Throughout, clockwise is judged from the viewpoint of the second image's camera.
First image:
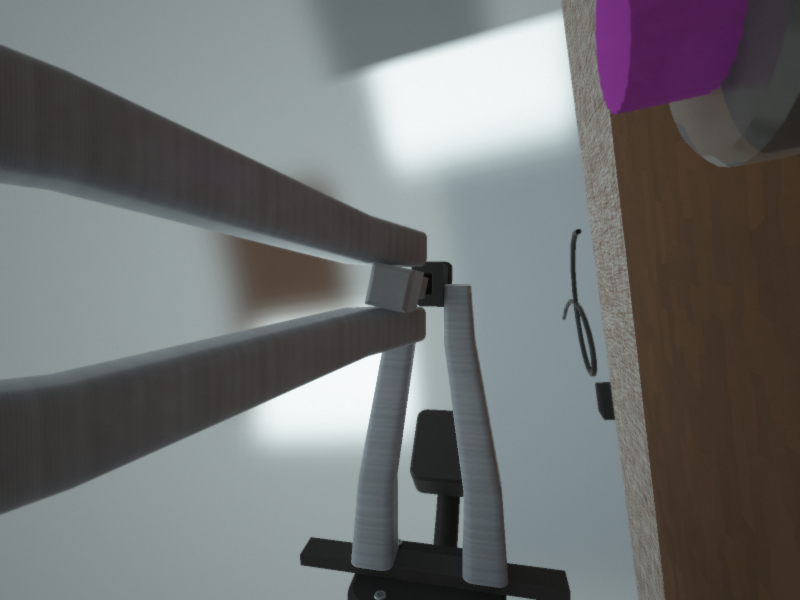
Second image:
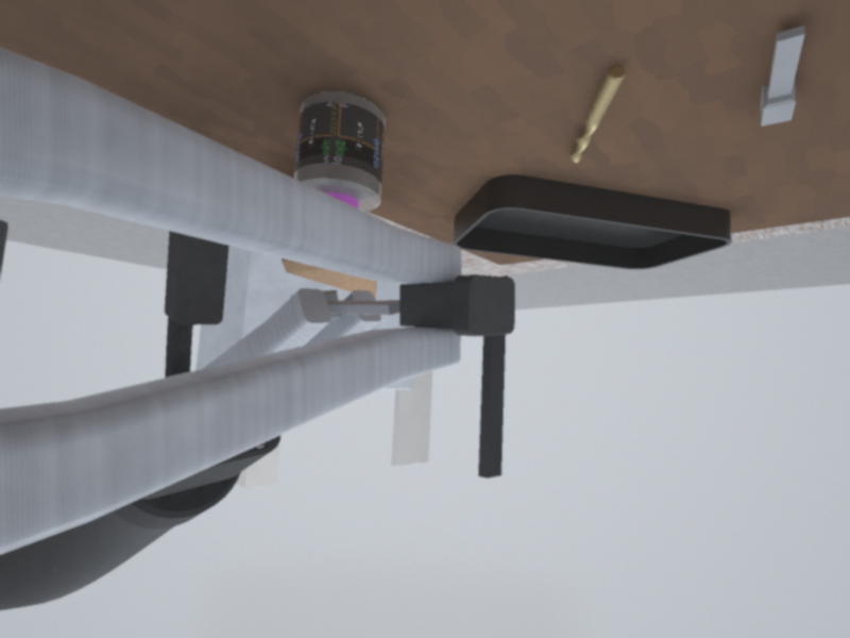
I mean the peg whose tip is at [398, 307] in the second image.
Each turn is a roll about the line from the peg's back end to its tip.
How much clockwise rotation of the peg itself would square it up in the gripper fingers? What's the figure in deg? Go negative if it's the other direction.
11
